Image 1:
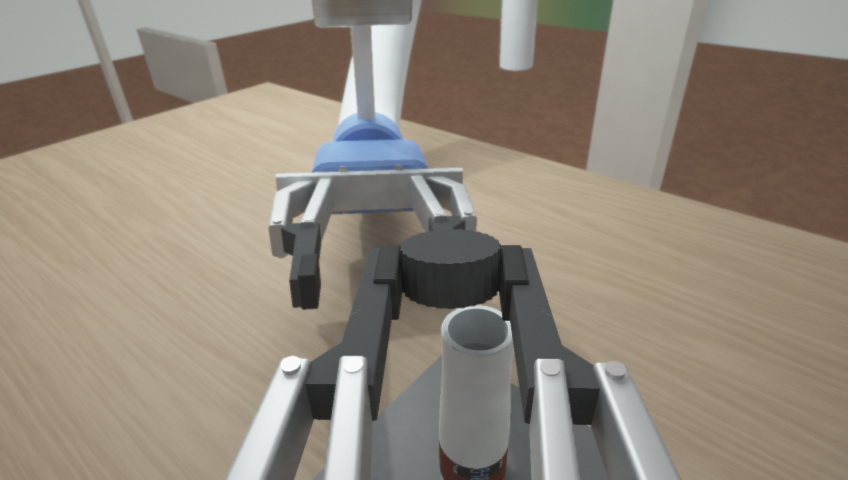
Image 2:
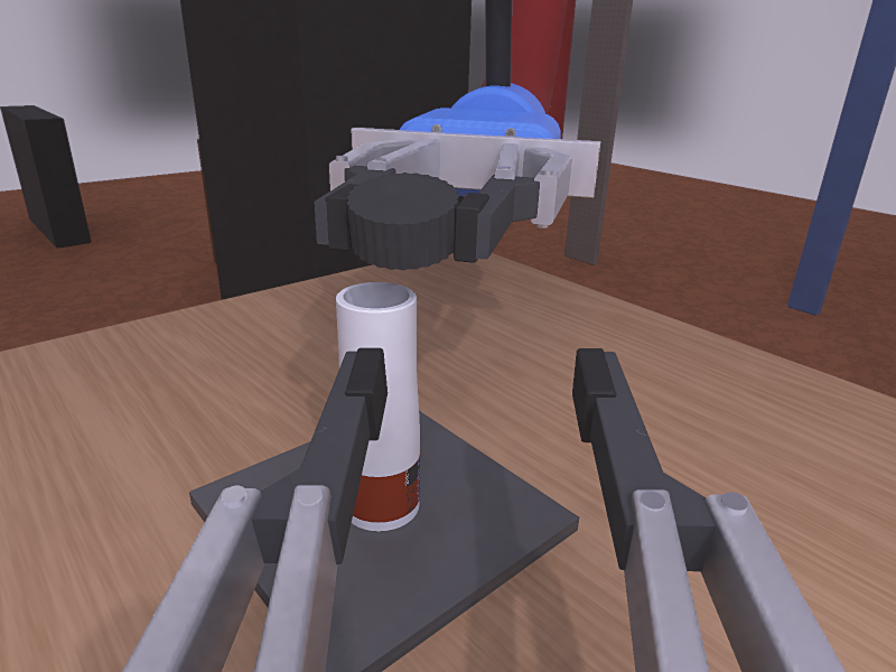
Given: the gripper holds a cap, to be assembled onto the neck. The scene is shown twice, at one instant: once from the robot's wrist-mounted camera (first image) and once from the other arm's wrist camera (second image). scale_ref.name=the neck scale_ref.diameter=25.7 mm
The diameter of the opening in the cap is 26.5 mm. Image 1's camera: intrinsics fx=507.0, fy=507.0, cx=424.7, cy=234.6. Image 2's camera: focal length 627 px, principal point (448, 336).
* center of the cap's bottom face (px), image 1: (450, 286)
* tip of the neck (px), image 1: (478, 328)
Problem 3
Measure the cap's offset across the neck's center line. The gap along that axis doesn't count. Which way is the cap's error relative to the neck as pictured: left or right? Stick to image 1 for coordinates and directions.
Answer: Left
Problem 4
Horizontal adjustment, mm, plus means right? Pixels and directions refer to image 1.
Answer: 9.5 mm
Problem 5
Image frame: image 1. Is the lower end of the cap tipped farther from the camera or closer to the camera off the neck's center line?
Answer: closer
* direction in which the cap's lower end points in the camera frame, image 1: [0.04, 0.95, 0.32]
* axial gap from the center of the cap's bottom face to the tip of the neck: 18.9 mm
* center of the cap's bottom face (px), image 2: (405, 240)
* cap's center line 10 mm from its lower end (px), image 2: (403, 211)
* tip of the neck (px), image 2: (376, 295)
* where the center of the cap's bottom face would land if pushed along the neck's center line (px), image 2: (405, 298)
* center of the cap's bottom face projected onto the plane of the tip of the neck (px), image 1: (450, 328)
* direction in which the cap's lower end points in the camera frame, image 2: [0.00, 0.77, 0.63]
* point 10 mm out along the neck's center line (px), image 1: (478, 306)
